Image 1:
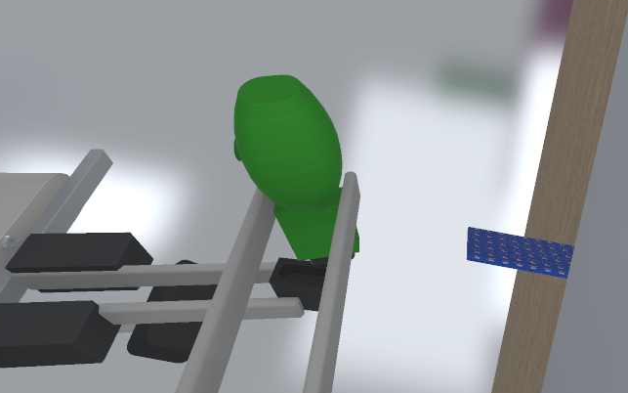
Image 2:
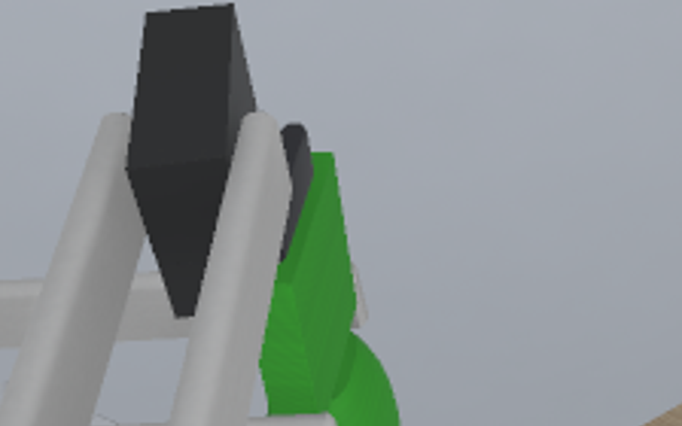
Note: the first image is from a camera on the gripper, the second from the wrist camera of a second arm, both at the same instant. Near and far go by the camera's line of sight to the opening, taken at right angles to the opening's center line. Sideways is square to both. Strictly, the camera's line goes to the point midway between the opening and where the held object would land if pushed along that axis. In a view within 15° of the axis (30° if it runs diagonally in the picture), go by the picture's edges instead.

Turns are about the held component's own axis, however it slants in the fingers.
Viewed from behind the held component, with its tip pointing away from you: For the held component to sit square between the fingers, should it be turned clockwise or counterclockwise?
clockwise

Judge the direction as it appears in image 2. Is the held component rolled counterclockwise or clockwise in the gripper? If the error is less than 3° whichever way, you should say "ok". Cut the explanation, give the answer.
clockwise

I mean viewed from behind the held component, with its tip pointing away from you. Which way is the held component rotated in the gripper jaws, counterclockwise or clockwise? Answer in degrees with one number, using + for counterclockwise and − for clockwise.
+6
